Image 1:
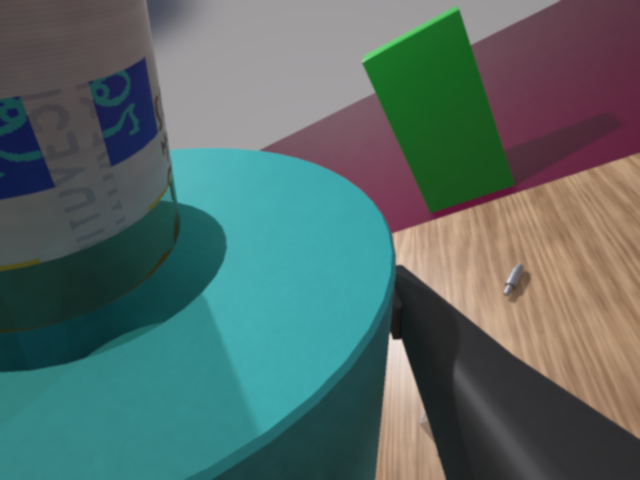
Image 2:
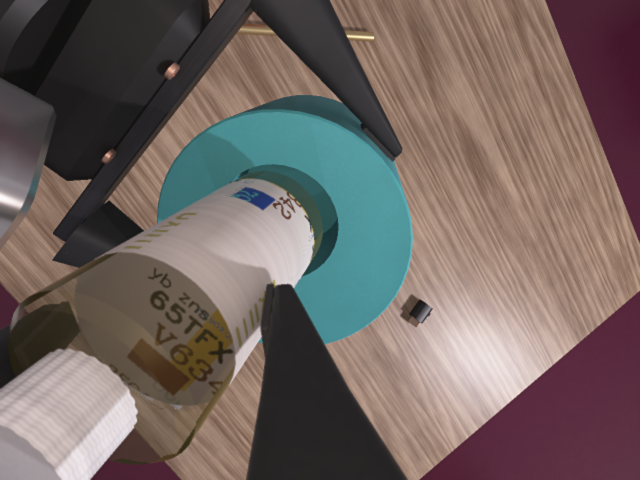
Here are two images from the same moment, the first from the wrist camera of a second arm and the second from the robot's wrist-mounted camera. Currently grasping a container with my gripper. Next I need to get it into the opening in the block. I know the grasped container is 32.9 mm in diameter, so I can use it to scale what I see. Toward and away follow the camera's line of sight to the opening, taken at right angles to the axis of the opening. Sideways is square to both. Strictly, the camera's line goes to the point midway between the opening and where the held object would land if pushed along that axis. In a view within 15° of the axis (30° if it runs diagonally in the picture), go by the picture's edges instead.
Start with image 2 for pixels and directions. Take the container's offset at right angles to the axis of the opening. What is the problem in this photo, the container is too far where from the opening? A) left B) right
A
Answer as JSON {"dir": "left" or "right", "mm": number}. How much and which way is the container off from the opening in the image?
{"dir": "left", "mm": 2}
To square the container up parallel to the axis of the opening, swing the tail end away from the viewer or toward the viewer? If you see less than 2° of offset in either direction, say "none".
Toward
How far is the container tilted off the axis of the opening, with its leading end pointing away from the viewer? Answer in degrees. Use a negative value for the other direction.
-5
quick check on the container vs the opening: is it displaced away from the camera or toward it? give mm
toward the camera, 3 mm
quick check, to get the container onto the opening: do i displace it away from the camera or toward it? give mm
away from the camera, 3 mm
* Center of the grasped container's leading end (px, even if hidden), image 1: [57, 244]
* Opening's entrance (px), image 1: [93, 262]
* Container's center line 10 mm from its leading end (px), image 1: [30, 182]
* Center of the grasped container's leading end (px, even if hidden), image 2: [272, 222]
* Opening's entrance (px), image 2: [276, 225]
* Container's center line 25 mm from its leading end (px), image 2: [234, 257]
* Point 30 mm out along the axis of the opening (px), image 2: [252, 269]
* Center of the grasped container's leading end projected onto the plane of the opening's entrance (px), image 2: [276, 216]
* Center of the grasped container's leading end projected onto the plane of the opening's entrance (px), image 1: [70, 272]
